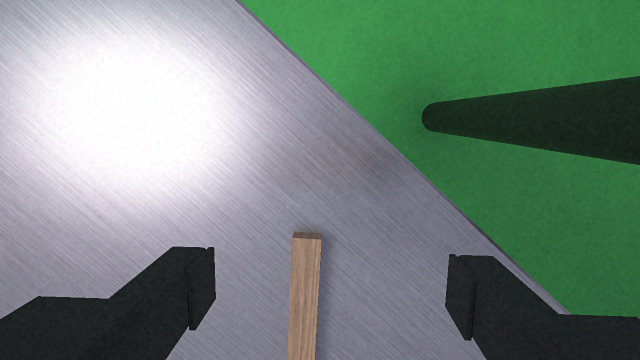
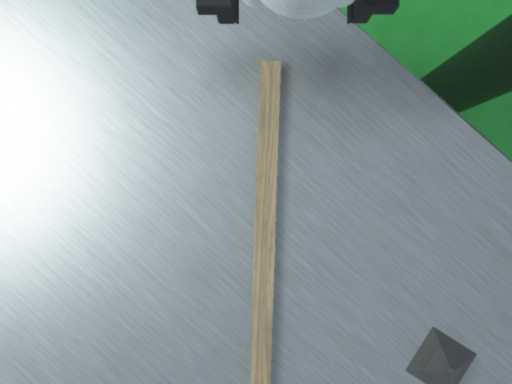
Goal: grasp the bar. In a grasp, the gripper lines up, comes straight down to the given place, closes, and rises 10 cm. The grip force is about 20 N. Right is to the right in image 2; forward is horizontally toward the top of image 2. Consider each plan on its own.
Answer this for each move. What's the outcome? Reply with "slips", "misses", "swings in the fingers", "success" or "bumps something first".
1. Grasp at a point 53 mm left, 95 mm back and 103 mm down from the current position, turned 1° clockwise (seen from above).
bumps something first
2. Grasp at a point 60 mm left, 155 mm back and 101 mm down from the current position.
bumps something first
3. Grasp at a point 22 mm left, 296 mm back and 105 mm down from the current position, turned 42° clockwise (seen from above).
slips
